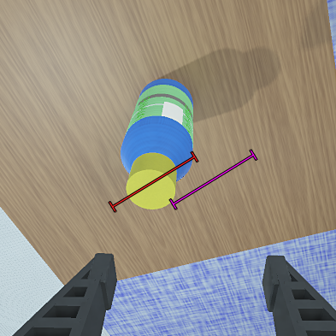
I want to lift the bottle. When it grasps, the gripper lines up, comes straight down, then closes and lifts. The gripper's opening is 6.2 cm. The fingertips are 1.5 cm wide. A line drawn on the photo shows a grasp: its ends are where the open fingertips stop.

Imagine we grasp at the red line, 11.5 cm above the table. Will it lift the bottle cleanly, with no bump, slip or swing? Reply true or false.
true
